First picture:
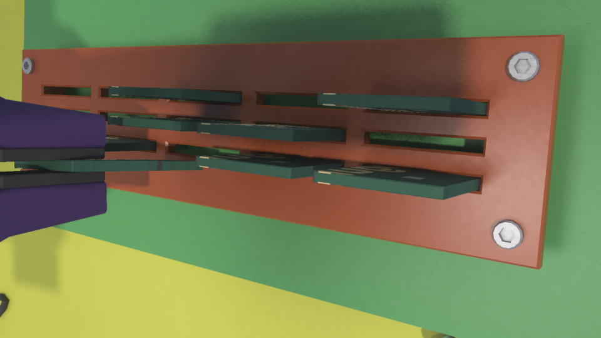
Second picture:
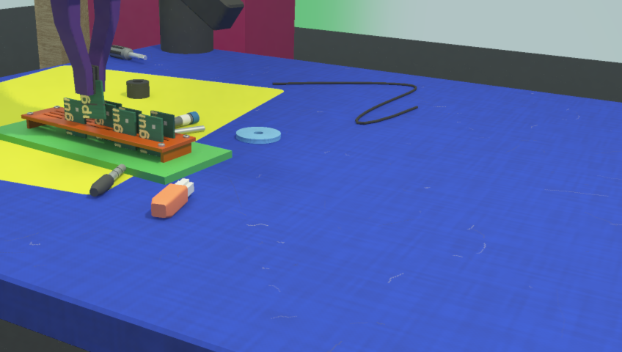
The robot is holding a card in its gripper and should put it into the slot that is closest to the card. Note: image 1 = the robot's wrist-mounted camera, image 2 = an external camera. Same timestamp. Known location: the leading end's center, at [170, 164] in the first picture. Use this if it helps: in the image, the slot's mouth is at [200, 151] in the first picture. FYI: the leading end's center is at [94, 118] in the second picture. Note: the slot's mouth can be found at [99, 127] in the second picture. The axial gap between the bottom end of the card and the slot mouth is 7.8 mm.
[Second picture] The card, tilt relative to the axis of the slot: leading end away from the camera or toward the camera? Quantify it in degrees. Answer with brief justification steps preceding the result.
If it were straight, the card would be seen about 75° from end-on
It's seen about 81° from end-on
Its tail end leans 81 - 75 = 6° away from the camera, so its leading end points toward the camera
So: 6° toward
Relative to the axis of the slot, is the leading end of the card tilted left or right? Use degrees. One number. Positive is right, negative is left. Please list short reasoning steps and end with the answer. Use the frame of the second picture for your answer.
Leading end at [94, 118]
10 mm back along its center line: [93, 106]
If it were straight, that would be at [93, 106]
The difference has a component of 0.6 px left
At about 1.25 px/mm, that's 0.6 / 1.25 = 0.5 mm
Its tail end leans asin(0.5 / 10) = 3° that way, so its leading end points right
So: 3
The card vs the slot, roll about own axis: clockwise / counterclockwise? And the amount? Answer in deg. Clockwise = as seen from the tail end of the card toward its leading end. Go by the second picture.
5° counterclockwise
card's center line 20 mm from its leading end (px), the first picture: [95, 164]
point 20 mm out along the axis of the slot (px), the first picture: [137, 153]
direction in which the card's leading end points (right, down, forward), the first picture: [0.64, 0.00, 0.77]
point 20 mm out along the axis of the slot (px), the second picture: [98, 103]
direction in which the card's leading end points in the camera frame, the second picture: [0.03, 0.97, 0.26]
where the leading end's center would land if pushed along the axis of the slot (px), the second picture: [95, 127]
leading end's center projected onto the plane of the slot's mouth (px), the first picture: [193, 163]
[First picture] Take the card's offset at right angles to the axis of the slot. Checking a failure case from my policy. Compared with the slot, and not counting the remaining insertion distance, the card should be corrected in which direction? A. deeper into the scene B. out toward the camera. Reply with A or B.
B
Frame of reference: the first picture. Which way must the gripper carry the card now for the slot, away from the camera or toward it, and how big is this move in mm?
Toward the camera, 2.6 mm.
